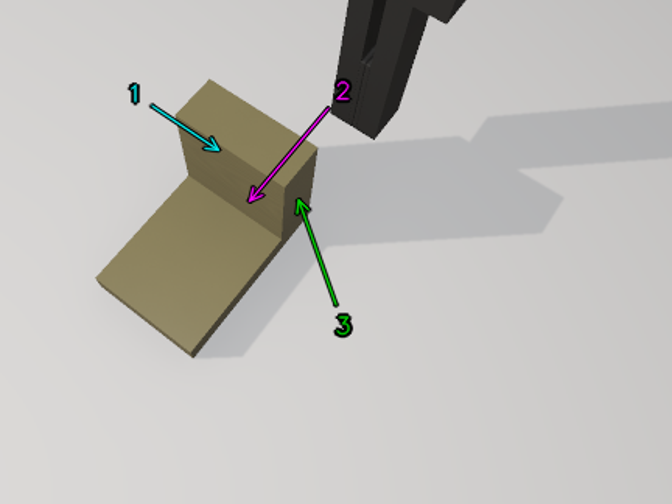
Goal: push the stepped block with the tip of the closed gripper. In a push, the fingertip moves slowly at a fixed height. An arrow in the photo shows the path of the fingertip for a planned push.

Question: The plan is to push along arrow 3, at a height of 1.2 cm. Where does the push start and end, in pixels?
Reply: From [336, 305] to [298, 200]

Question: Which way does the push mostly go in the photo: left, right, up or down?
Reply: up

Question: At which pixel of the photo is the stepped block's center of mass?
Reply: [227, 202]

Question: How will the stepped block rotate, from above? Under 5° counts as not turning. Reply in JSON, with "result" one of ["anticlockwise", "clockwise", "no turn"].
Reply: {"result": "anticlockwise"}
